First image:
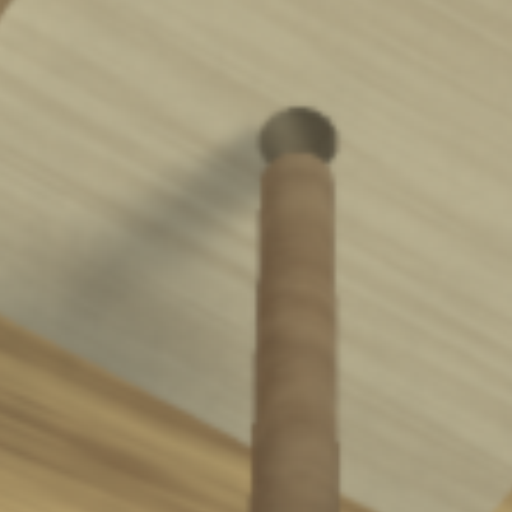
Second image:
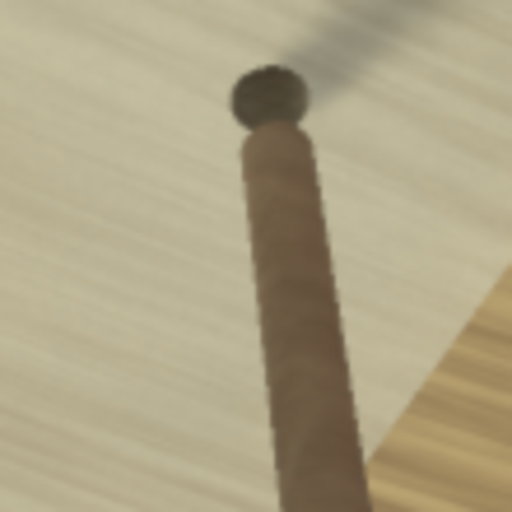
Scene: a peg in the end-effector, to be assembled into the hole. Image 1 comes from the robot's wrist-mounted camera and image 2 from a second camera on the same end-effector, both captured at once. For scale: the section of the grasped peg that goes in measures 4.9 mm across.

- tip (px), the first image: (297, 184)
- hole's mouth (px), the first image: (298, 141)
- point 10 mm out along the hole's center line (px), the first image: (297, 229)
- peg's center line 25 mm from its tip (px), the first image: (295, 442)
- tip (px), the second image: (277, 153)
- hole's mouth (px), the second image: (270, 100)
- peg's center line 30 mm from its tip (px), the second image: (316, 439)
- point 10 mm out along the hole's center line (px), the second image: (280, 180)
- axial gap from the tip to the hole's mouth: 5.8 mm
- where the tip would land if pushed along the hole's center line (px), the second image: (270, 107)
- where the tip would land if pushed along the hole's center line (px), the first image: (297, 134)
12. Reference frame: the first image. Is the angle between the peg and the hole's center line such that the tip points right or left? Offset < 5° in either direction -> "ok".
ok
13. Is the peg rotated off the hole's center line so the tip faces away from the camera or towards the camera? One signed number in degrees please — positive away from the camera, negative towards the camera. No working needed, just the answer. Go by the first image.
0
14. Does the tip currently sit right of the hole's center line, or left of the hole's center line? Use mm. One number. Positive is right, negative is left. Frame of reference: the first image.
0.0
